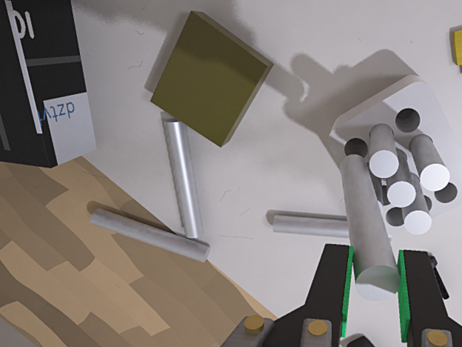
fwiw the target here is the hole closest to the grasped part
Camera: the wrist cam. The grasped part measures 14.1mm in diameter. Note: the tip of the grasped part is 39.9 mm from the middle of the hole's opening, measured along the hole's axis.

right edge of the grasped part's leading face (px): x=366, y=168
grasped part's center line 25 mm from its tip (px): x=357, y=187
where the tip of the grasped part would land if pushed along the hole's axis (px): x=356, y=146
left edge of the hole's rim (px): x=344, y=147

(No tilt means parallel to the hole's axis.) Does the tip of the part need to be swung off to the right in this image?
Yes.

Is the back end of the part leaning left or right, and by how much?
Right, 8°
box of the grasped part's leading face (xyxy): [340, 154, 366, 179]
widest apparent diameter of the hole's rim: 24 px
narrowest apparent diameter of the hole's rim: 23 px

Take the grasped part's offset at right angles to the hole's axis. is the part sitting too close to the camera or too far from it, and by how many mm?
too close to the camera, 2.3 mm

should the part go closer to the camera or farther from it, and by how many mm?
farther from the camera, 2.3 mm
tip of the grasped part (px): x=353, y=166
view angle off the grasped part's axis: 23°
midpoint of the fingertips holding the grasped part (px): x=375, y=258

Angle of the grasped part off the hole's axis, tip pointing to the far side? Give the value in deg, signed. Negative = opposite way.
-2

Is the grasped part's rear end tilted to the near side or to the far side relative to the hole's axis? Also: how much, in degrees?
far side, 2°
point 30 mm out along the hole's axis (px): x=353, y=165
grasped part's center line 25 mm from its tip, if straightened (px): x=351, y=184
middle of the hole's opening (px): x=356, y=149
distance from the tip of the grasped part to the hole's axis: 2.3 mm
